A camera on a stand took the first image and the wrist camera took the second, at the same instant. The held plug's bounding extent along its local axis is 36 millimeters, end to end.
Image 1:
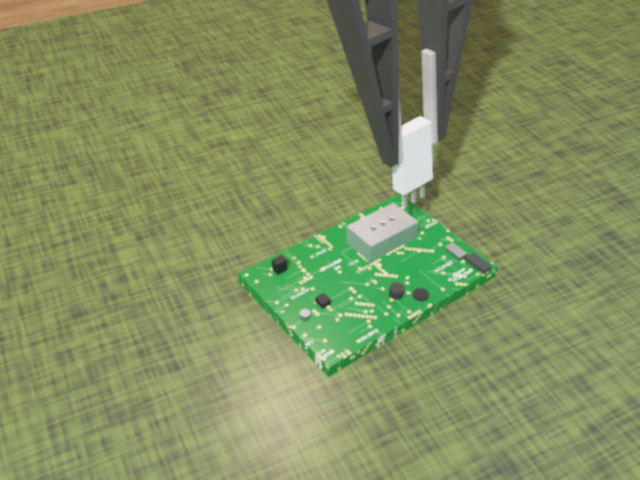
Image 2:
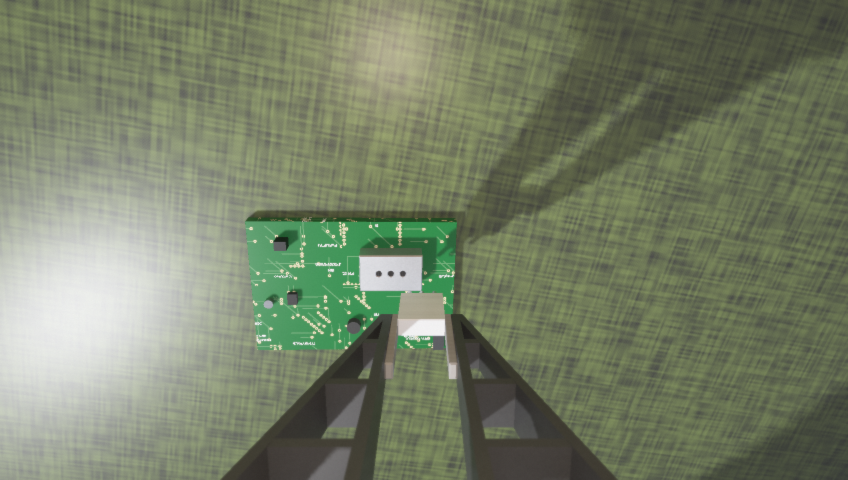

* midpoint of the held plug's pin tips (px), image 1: [413, 201]
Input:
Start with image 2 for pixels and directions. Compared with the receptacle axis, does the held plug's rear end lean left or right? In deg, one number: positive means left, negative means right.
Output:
3.1
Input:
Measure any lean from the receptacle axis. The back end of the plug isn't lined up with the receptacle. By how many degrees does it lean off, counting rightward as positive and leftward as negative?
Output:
-3.1°
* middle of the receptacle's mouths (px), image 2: [390, 273]
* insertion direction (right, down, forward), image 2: [-0.06, -0.34, 0.94]
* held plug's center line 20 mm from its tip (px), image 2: [421, 310]
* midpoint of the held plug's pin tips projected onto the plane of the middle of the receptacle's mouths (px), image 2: [420, 283]
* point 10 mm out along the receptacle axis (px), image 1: [384, 205]
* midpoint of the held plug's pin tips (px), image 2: [421, 293]
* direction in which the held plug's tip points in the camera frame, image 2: [0.00, -0.23, 0.97]
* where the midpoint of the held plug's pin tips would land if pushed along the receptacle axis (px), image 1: [412, 217]
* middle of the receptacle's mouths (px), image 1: [382, 223]
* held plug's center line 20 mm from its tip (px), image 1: [412, 161]
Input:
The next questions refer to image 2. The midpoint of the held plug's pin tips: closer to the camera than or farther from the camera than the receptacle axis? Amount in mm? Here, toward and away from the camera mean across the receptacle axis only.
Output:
5.5 mm farther
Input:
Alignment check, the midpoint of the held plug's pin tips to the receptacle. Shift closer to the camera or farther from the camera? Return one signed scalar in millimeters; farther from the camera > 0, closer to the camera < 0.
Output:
-5.5
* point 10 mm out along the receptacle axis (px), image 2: [390, 283]
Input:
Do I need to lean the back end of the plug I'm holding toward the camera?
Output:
No.
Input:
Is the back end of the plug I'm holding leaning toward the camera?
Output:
Yes.
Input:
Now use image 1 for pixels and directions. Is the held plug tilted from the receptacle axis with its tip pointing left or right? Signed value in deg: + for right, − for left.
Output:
7.0
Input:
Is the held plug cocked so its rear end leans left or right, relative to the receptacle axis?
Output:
left
